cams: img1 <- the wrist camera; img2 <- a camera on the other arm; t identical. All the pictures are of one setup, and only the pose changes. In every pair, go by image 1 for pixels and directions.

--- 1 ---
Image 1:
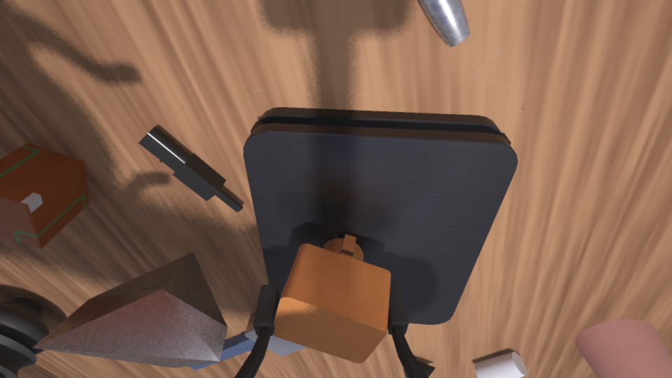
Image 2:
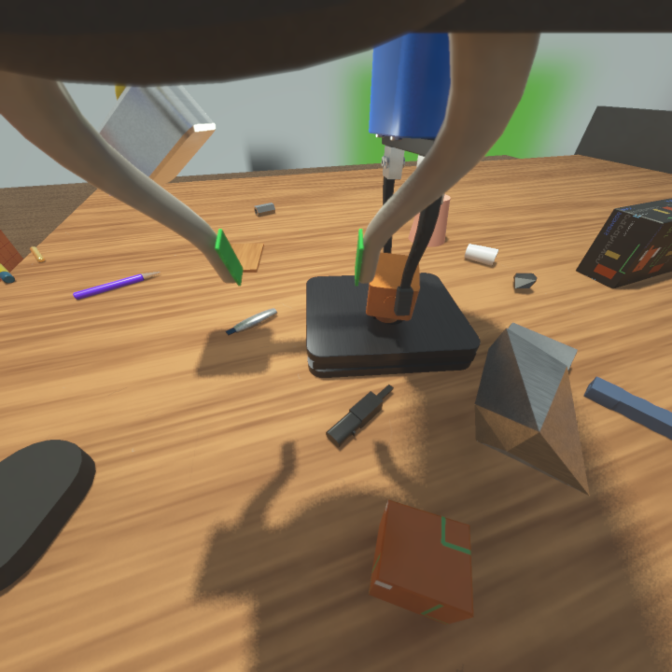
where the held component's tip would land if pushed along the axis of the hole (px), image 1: [343, 250]

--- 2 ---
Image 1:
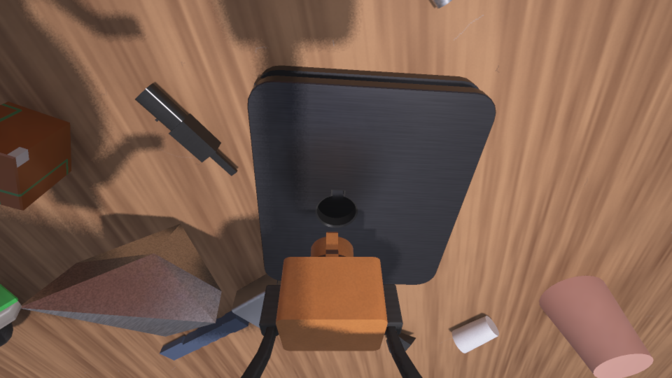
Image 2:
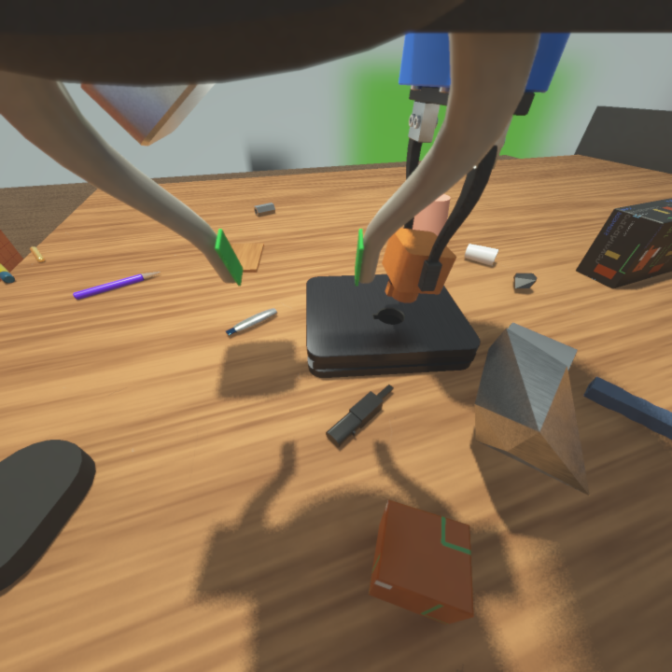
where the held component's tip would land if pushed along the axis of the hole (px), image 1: [331, 220]

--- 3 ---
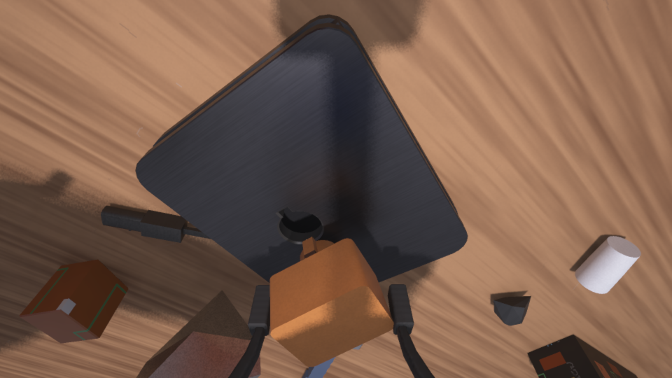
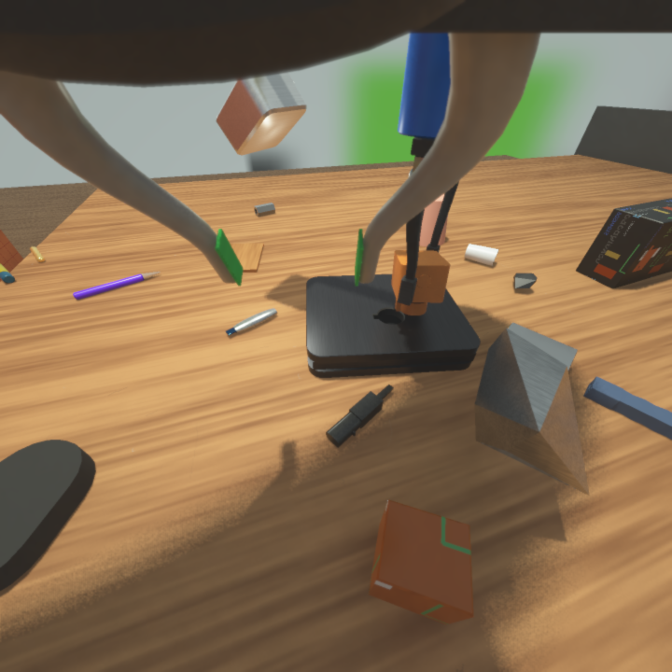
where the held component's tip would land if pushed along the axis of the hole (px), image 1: [320, 248]

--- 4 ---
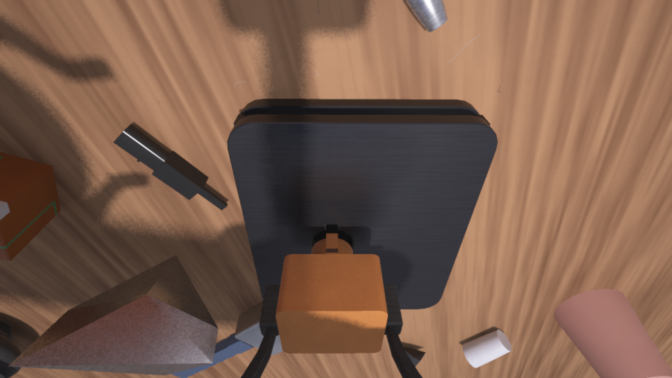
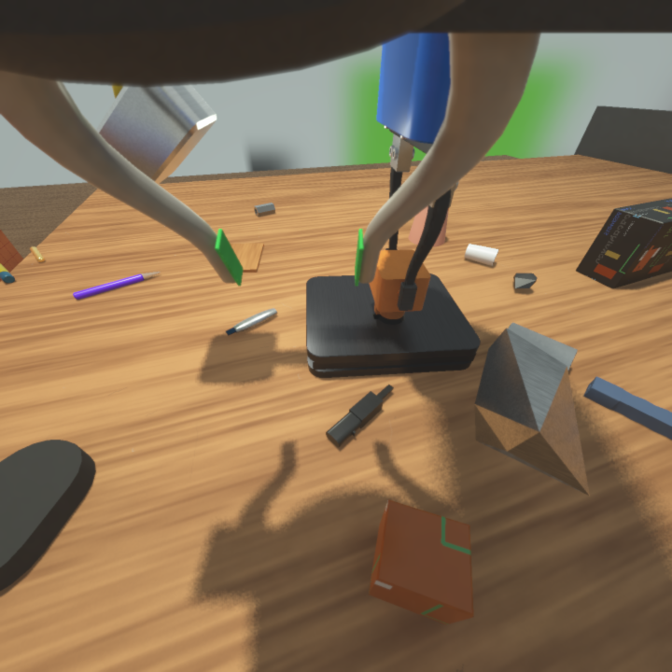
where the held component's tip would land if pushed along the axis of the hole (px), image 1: [331, 245]

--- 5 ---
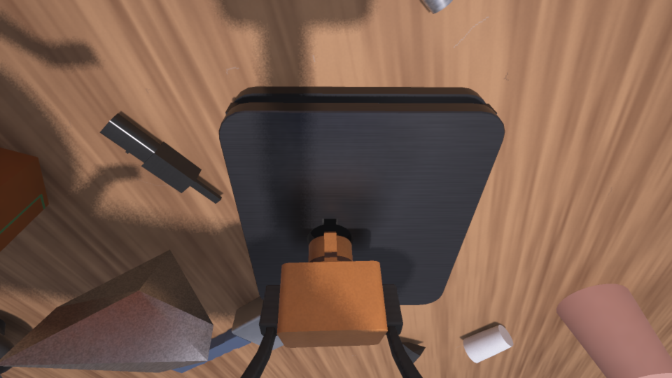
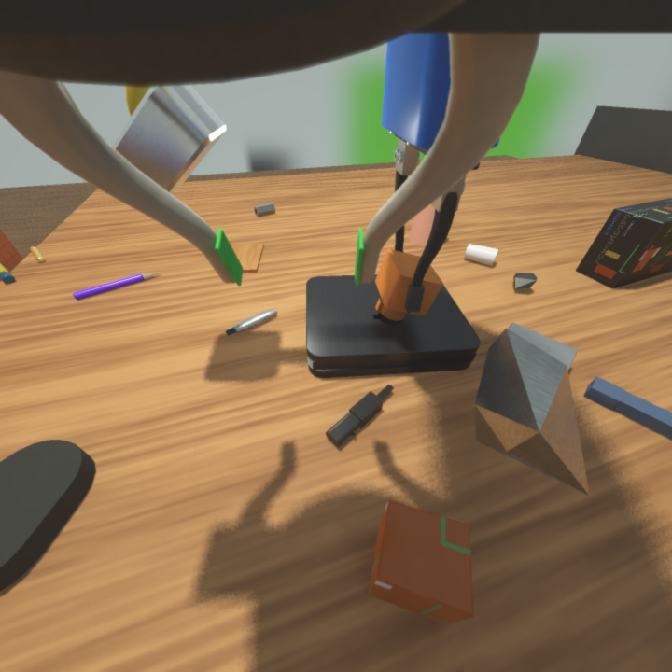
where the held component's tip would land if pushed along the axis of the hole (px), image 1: [330, 240]
